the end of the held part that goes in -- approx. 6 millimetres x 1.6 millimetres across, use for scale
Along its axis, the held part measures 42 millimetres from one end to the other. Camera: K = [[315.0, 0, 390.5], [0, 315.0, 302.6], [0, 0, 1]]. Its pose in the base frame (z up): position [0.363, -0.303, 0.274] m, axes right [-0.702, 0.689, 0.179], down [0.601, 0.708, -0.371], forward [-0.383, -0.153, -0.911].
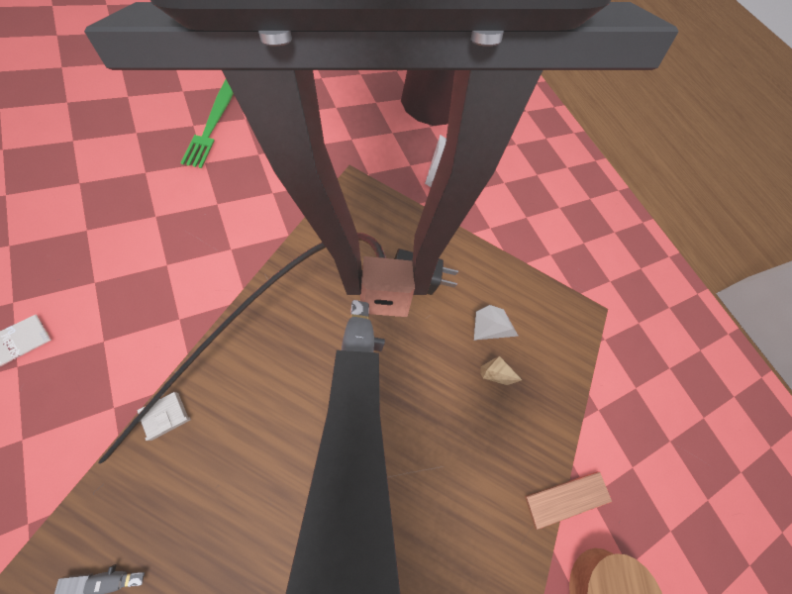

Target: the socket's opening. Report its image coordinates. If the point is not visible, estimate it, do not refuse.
(383, 302)
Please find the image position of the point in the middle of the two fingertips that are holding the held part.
(355, 369)
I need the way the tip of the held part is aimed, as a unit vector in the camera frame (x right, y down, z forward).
[-0.03, -0.66, 0.75]
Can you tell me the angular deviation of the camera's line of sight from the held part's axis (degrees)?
41°
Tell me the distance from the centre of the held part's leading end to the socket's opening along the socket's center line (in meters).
0.001 m
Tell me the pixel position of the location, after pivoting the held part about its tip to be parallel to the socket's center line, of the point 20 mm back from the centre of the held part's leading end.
(357, 350)
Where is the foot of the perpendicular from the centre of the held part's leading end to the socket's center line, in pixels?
(383, 304)
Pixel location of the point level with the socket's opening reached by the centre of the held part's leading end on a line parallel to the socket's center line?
(360, 301)
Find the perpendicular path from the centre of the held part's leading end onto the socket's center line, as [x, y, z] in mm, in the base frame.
[-5.5, 5.6, 0.7]
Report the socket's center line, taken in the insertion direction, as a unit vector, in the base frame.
[-0.68, -0.62, -0.39]
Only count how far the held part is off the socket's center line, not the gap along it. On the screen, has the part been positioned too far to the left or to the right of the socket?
It has been positioned too far to the left.
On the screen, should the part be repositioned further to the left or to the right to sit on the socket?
It should be repositioned further to the right.
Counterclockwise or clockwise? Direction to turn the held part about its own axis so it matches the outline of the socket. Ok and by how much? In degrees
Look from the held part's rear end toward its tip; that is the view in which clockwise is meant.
Counterclockwise, 7°
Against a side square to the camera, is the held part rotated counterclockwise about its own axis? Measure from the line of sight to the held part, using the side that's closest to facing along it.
No
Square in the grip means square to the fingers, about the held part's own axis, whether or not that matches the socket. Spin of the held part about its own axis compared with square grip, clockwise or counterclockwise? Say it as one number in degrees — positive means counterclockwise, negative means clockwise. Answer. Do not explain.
-7
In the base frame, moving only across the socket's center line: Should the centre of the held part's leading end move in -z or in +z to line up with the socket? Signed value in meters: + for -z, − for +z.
-0.001
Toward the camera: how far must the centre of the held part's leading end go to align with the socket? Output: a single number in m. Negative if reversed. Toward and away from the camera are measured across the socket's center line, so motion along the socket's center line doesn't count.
0.000
